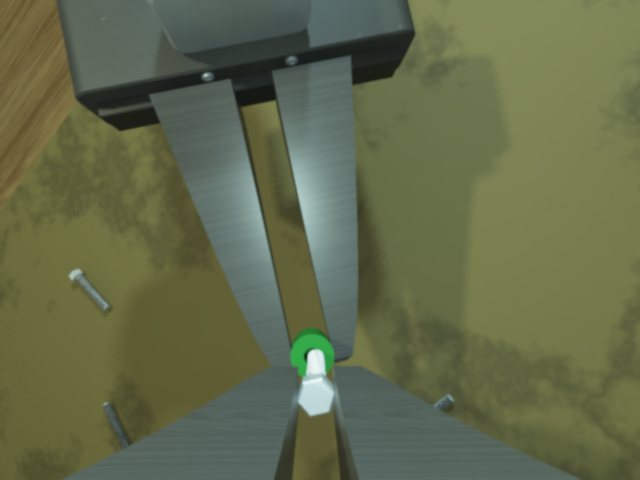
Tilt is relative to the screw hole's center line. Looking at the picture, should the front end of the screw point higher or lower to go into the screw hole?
lower
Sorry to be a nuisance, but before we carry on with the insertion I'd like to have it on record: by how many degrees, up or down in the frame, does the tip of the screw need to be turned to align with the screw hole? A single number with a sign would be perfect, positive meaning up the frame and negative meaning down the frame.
-5.5°
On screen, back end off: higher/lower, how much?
Lower, 5.5°
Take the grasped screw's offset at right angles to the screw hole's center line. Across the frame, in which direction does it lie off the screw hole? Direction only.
right
